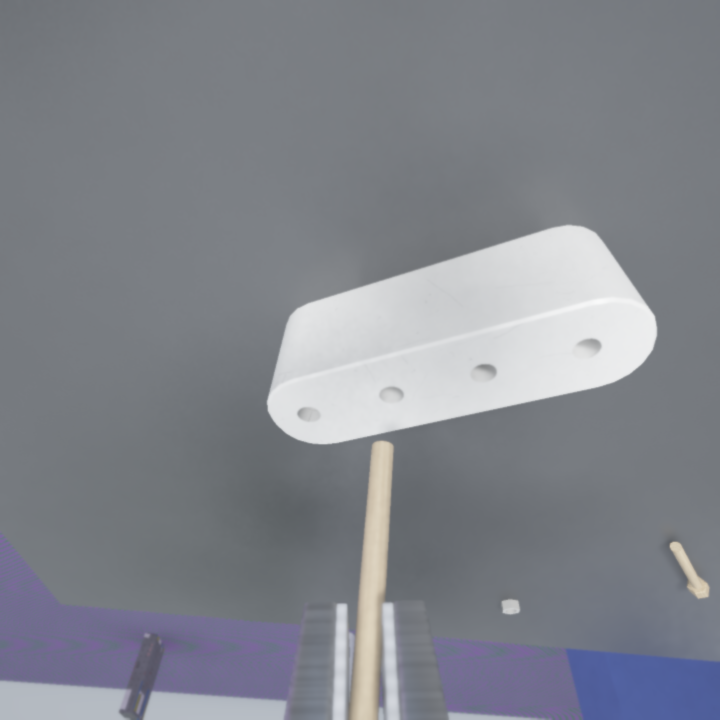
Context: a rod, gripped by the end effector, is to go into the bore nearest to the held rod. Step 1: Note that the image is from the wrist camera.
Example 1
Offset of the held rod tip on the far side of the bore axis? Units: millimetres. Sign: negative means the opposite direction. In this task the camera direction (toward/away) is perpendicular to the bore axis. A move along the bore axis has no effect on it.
1.9
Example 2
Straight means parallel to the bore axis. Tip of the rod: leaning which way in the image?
Right
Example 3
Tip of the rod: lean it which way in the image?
Left
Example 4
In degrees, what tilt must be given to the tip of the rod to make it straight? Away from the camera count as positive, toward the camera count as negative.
+7.5°
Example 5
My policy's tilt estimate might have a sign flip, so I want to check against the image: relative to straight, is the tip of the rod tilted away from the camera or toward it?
The tip is tilted toward the camera.
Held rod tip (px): (382, 446)
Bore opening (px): (391, 395)
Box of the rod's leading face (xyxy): [372, 441, 393, 451]
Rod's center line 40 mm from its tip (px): (367, 663)
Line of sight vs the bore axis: 47.6 deg
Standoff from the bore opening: 13.5 mm
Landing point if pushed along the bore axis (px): (382, 400)
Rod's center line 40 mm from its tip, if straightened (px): (381, 658)
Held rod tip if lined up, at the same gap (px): (392, 441)
